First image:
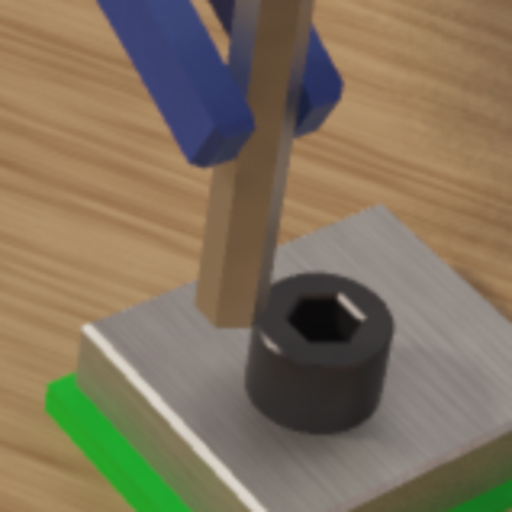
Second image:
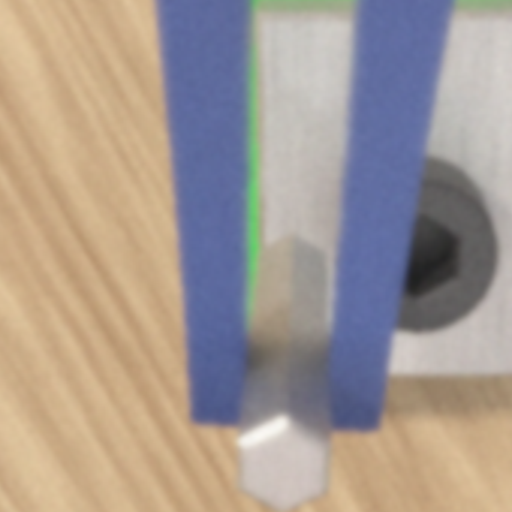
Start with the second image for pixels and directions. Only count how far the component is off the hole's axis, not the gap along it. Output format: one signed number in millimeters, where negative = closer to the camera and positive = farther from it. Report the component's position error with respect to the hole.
-2.6

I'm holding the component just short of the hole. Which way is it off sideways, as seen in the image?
Left.

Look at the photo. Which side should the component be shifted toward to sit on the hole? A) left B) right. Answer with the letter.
B

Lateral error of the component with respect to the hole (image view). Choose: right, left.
Left
